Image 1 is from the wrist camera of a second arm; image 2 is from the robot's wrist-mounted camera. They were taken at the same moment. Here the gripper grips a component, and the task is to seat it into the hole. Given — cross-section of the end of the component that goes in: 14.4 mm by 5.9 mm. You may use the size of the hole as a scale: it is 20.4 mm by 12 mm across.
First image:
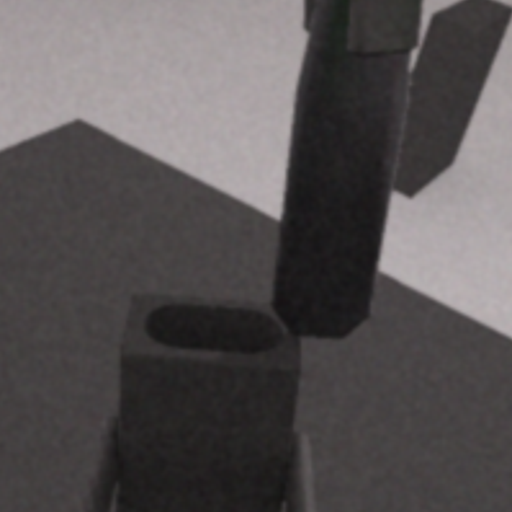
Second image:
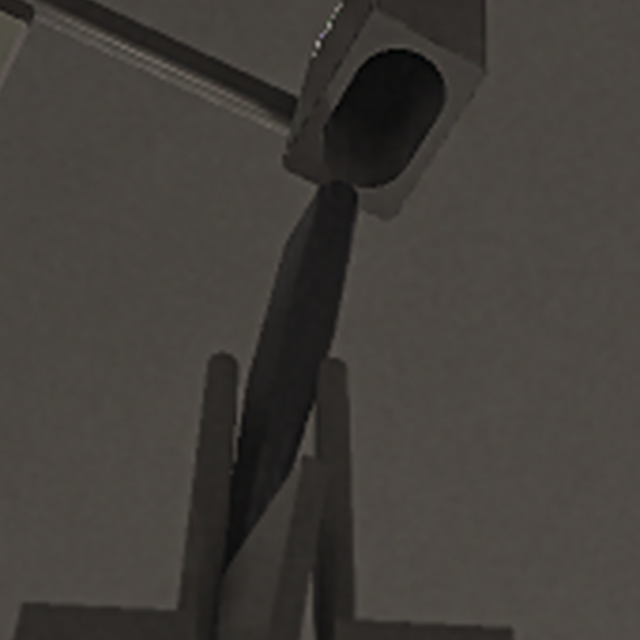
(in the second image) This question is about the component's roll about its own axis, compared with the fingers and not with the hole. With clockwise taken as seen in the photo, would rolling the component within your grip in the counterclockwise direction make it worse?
No
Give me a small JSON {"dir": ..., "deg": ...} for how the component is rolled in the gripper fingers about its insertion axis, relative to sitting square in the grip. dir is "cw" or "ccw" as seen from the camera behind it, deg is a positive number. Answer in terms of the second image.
{"dir": "cw", "deg": 25.3}
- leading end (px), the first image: (317, 331)
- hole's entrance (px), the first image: (213, 327)
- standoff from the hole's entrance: 0.9 mm
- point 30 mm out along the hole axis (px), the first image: (228, 134)
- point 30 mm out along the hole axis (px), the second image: (365, 227)
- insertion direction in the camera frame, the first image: [-0.06, 0.85, 0.52]
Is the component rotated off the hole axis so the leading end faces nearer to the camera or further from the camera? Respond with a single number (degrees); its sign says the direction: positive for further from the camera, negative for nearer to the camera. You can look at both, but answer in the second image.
0.1
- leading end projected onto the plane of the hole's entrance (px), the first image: (316, 336)
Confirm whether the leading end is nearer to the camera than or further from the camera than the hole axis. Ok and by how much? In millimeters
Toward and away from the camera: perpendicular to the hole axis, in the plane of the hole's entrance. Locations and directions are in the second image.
14.1 mm further
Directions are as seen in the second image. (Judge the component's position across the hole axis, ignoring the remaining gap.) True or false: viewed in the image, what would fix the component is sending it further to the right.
True
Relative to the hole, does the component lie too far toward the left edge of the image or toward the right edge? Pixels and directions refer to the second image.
It lies too far toward the left edge.
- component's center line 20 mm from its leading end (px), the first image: (335, 207)
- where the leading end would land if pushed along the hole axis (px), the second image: (325, 210)
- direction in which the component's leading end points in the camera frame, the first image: [-0.07, 0.84, 0.53]
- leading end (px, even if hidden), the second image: (325, 213)
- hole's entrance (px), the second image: (381, 119)
